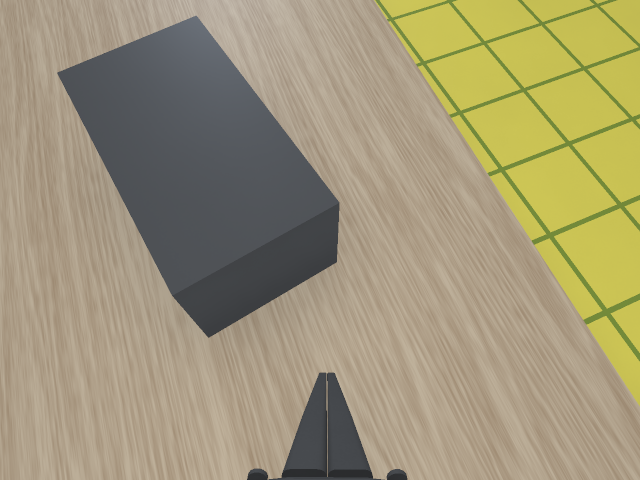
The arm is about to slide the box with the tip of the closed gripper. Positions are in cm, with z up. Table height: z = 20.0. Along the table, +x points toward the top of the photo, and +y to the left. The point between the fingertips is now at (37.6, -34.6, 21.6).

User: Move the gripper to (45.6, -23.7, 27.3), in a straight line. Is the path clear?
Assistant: No.
